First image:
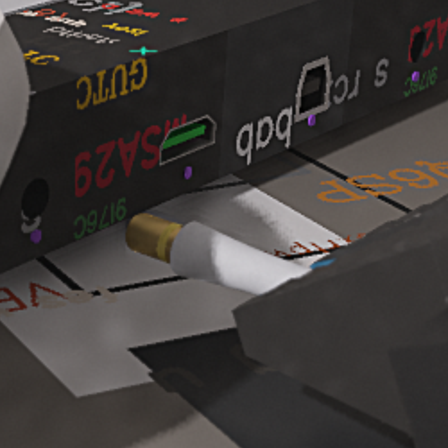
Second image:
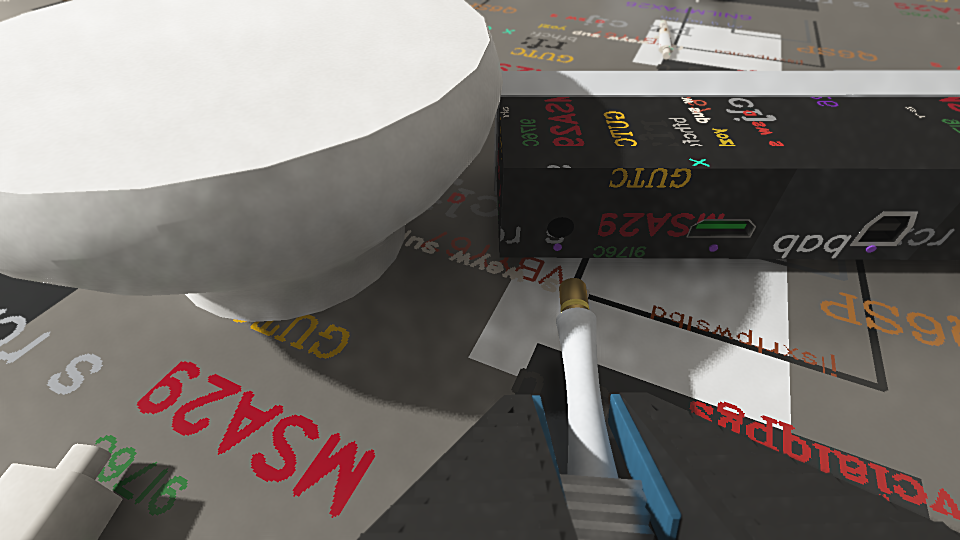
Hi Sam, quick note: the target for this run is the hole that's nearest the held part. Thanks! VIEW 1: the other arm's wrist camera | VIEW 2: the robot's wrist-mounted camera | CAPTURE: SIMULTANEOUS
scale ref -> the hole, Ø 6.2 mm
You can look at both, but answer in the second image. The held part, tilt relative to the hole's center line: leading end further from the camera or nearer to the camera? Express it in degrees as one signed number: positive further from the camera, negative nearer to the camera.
+1.2
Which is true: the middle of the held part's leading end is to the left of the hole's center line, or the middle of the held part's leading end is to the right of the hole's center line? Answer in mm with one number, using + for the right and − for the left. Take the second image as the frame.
+0.2
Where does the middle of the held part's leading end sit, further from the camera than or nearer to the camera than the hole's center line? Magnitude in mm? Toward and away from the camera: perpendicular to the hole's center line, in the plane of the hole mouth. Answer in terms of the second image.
0.3 mm further
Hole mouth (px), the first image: [35, 198]
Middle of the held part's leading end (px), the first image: [137, 231]
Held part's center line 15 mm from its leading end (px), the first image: [224, 261]
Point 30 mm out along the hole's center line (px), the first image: [204, 252]
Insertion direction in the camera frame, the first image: [-0.70, -0.28, 0.65]
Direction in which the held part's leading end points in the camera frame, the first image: [-0.66, -0.30, 0.69]
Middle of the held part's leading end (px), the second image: [572, 286]
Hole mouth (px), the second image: [560, 227]
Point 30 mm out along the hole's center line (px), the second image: [579, 330]
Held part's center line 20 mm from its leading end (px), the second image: [581, 369]
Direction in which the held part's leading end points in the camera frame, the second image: [0.08, -0.70, 0.71]
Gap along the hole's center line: 18.7 mm
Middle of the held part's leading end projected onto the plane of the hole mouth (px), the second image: [561, 228]
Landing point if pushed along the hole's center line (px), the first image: [36, 199]
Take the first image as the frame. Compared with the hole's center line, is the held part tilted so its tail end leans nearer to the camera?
Yes
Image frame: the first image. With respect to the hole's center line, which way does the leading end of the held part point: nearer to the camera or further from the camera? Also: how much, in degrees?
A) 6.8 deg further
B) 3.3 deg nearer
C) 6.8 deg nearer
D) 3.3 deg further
D
